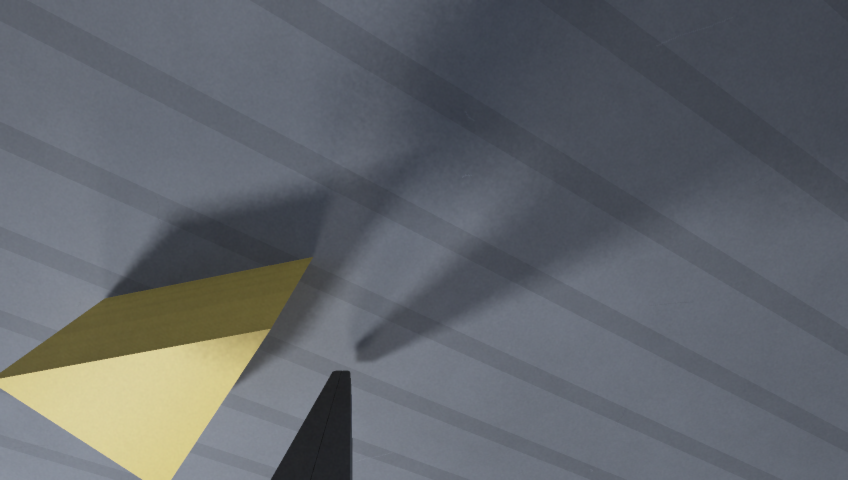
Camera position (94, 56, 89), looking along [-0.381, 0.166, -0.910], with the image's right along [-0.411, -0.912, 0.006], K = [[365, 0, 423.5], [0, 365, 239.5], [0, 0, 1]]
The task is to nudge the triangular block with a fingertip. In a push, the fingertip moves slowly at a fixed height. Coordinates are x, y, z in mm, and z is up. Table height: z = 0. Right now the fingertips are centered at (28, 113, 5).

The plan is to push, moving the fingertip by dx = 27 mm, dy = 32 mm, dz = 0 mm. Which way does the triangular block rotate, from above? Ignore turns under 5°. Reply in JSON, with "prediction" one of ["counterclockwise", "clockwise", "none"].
{"prediction": "clockwise"}

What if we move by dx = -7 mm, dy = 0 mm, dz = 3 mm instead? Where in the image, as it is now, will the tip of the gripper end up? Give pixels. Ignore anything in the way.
(352, 400)
